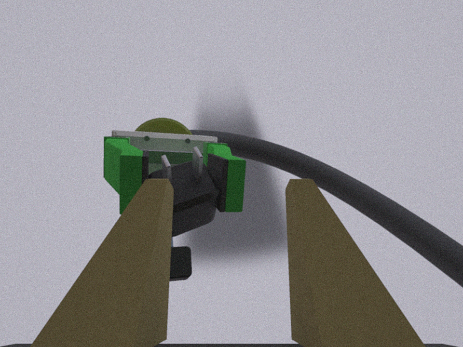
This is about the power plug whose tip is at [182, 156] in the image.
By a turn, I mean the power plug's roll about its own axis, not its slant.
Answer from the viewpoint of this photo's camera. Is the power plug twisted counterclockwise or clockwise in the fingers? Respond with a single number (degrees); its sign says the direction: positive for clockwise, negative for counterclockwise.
-18
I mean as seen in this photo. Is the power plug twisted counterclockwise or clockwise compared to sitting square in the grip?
Counterclockwise
